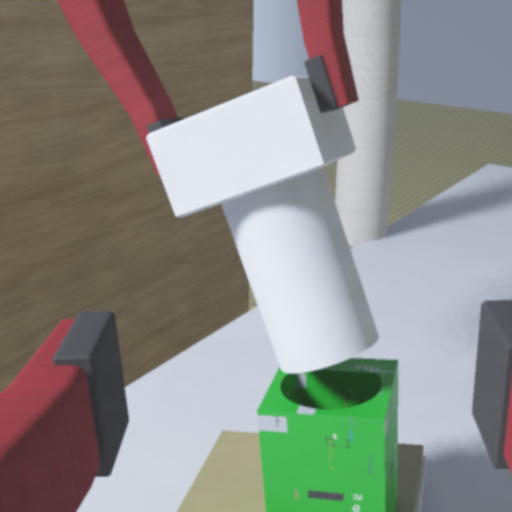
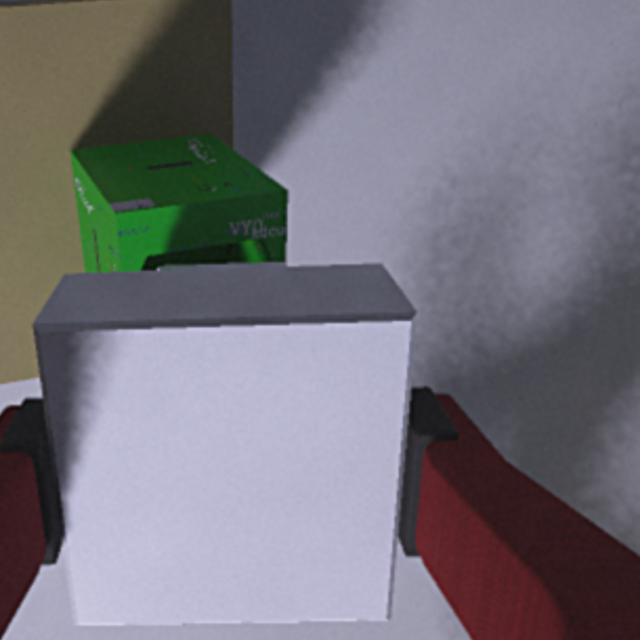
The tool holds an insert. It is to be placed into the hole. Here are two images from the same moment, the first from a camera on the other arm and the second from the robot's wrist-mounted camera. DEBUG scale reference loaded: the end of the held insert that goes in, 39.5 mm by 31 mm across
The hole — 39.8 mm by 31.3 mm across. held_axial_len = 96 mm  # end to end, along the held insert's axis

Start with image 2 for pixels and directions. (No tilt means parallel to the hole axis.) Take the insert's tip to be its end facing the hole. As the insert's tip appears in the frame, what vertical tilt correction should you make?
Tip tilted up

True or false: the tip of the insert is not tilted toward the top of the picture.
True

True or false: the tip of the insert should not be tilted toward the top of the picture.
False

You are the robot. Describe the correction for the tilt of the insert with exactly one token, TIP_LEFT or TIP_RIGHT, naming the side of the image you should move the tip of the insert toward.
TIP_LEFT
